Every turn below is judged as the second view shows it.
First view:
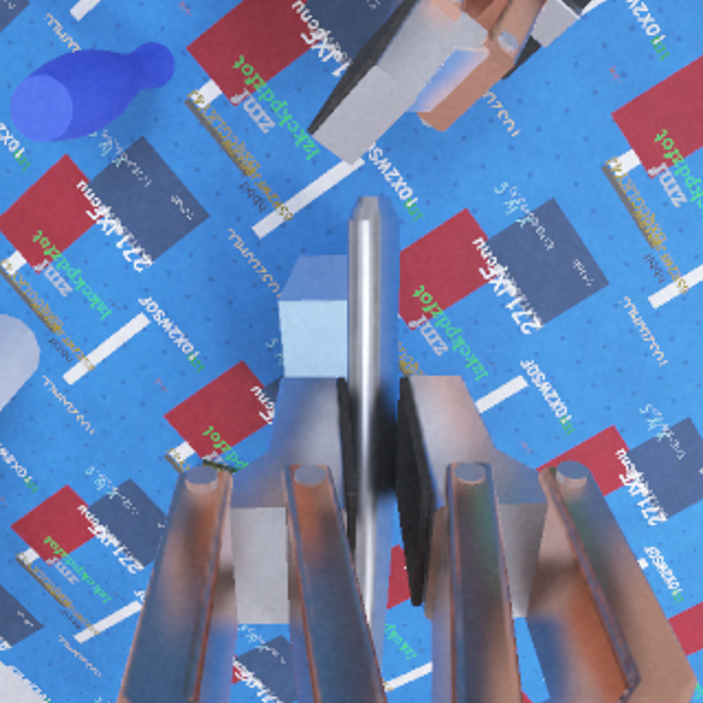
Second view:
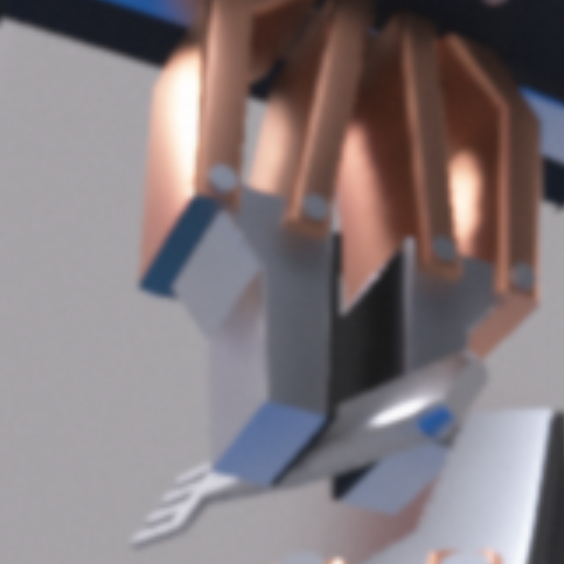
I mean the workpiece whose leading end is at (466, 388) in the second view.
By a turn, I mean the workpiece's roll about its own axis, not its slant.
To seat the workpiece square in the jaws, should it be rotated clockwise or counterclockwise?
counterclockwise

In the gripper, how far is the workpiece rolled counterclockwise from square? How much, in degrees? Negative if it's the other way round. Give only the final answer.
-28
